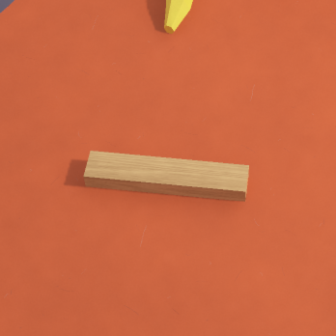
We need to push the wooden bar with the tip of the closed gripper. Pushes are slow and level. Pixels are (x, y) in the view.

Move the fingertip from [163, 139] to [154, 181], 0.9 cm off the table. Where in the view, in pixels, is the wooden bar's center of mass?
[167, 175]

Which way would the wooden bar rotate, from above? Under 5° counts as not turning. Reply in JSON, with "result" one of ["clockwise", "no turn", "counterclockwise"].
{"result": "counterclockwise"}
